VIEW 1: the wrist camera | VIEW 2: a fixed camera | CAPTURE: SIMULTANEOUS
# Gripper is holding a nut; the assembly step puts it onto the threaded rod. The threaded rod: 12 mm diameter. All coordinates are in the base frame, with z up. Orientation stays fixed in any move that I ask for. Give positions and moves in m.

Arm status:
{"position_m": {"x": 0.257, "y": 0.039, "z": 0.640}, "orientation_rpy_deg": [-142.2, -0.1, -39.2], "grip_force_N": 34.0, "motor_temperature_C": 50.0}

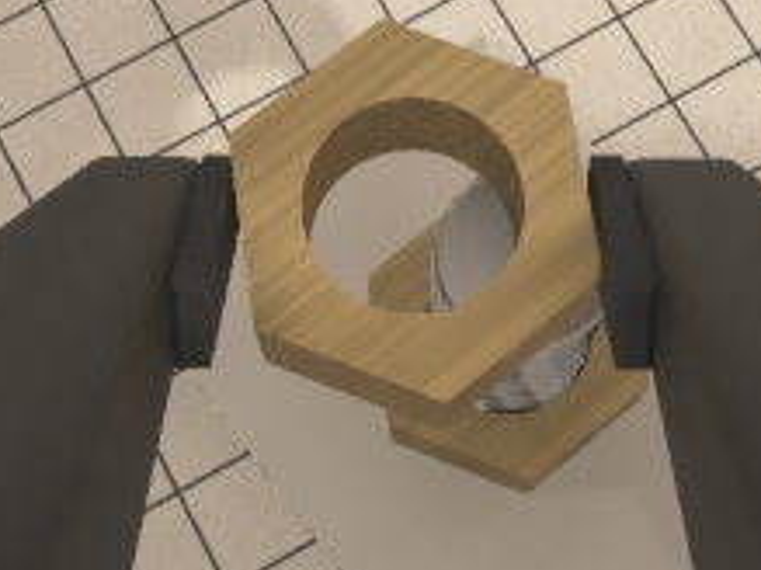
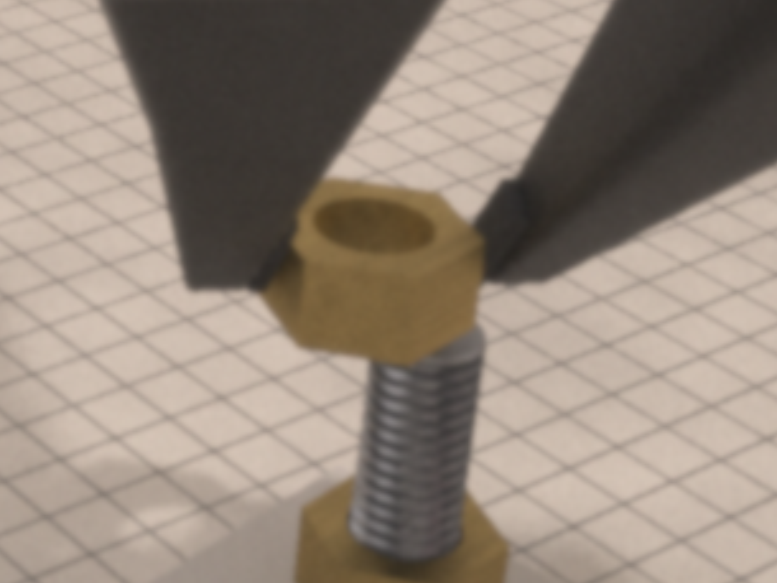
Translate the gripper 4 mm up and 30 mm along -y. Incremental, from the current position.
{"x": 0.000, "y": -0.030, "z": 0.004}
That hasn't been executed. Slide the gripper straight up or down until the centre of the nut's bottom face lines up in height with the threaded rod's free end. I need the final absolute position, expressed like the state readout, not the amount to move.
{"x": 0.257, "y": 0.039, "z": 0.638}
